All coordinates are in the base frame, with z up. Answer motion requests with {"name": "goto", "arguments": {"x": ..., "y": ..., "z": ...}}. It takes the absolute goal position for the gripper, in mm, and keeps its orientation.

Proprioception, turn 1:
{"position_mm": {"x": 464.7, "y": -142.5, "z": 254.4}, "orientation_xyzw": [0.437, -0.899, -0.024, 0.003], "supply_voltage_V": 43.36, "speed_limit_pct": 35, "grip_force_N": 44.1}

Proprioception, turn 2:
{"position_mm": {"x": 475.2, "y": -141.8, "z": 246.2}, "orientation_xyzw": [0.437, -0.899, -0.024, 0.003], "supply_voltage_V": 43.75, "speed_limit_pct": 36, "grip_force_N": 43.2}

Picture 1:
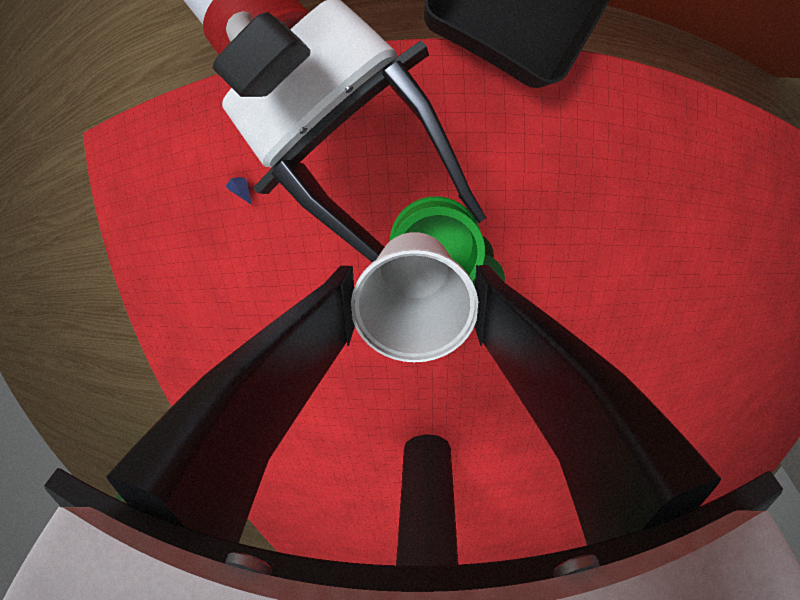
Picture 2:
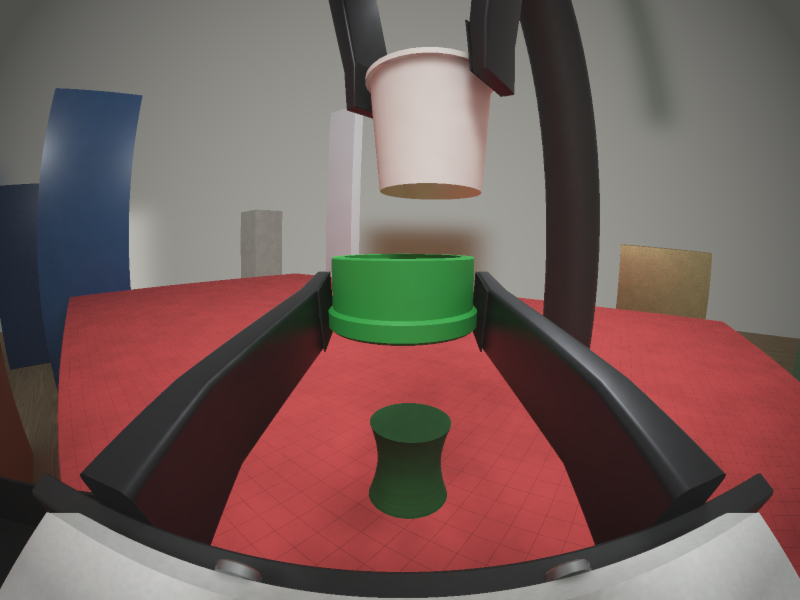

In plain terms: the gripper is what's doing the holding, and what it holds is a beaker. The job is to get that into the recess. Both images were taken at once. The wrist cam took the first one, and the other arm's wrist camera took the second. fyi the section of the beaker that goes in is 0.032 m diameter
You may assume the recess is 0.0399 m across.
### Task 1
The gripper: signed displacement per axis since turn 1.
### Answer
{"x": 10.5, "y": 0.7, "z": -8.2}
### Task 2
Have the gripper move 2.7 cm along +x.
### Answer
{"name": "goto", "arguments": {"x": 502.2, "y": -141.8, "z": 246.2}}
